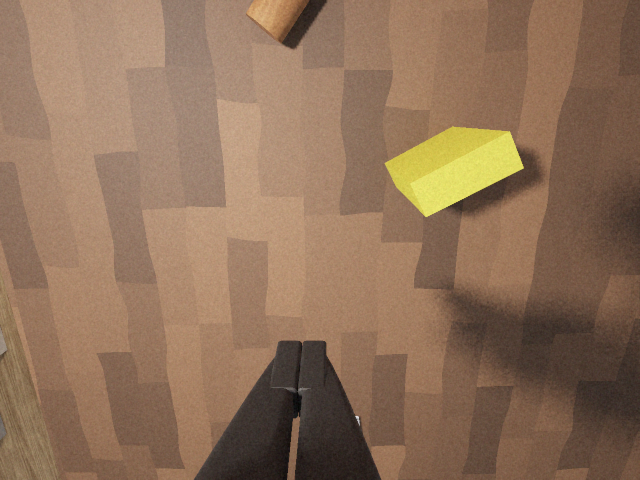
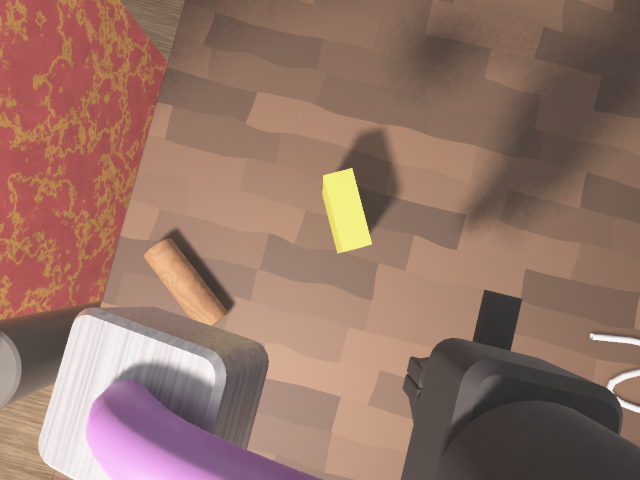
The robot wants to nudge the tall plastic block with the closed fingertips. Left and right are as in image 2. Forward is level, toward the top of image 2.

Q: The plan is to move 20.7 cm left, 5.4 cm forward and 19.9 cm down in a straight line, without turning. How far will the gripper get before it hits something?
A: About 25.1 cm
